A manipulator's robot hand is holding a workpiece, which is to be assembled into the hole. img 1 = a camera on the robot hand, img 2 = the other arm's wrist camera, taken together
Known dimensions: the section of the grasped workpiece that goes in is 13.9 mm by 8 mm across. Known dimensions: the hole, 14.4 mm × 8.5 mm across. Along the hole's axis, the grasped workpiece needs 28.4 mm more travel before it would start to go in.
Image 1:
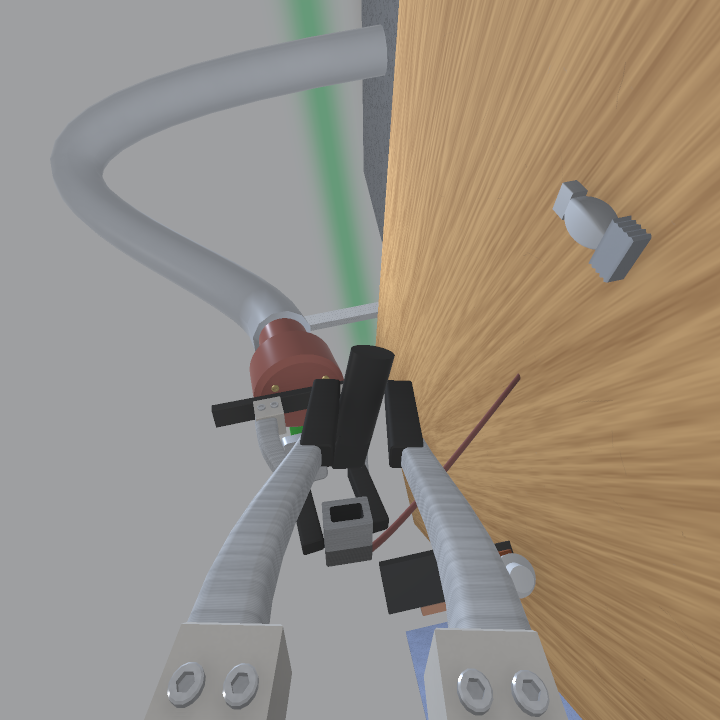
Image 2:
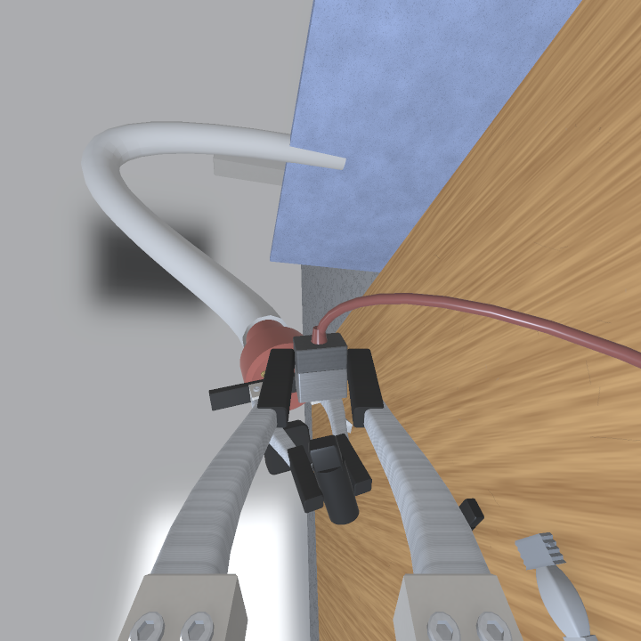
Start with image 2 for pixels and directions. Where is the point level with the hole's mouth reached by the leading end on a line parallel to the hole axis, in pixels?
(320, 390)

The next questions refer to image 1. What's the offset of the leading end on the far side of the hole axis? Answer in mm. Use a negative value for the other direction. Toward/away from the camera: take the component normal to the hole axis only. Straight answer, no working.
0

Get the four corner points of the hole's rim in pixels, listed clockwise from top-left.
(329, 506), (361, 502), (364, 518), (331, 522)

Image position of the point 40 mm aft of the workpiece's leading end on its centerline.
(367, 375)

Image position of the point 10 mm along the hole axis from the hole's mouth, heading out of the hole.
(346, 495)

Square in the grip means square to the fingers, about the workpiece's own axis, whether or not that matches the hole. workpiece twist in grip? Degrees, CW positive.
-17.8°

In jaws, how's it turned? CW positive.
-17.8°

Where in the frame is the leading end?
(345, 462)

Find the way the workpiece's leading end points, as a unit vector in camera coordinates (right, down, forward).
[-0.21, 0.89, 0.39]

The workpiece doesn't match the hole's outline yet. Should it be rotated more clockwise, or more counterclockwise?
It should be rotated more clockwise.

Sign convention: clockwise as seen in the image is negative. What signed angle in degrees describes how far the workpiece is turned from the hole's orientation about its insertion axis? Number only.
7.3

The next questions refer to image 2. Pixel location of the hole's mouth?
(320, 390)

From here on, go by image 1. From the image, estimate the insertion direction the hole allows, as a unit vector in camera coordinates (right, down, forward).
[0.00, 0.90, 0.44]

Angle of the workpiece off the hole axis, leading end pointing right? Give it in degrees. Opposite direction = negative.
-12.4

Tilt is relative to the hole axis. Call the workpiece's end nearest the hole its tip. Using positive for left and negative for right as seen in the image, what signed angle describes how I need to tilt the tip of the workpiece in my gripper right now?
-12.4°

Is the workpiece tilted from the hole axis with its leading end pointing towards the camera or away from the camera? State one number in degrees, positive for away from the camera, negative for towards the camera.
-1.8

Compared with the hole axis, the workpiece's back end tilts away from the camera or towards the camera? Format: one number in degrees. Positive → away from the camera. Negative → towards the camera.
+1.8

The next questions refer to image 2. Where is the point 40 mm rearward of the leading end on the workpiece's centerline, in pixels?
(340, 501)

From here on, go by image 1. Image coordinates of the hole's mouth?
(346, 512)

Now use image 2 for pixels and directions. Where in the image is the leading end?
(322, 442)

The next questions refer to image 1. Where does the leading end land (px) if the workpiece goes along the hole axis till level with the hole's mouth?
(346, 512)
